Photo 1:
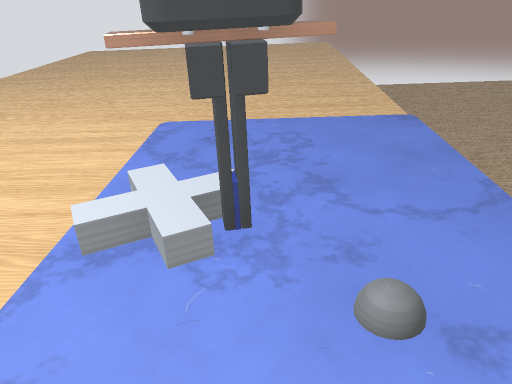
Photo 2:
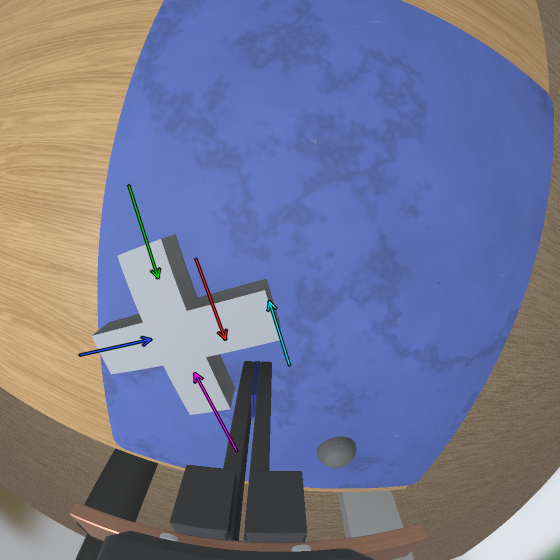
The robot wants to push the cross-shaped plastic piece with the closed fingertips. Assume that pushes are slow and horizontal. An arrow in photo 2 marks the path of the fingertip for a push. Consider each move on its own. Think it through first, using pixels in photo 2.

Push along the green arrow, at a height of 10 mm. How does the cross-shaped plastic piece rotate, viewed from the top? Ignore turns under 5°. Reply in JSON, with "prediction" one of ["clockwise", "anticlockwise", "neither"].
Center of mass: [179, 331]
Path: [128, 185] to [158, 277]
The line of the push goes through the center of mass.
That leaves almost no lever to turn it.
Answer: {"prediction": "neither"}

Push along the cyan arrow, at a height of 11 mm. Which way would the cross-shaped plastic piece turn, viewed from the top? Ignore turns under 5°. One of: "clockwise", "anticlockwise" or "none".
Center of mass: [179, 331]
Path: [289, 364] to [269, 301]
Looking along the push, its line passes 53 mm right of the center of mass.
Pushing on the right turns it counterclockwise.
Answer: anticlockwise
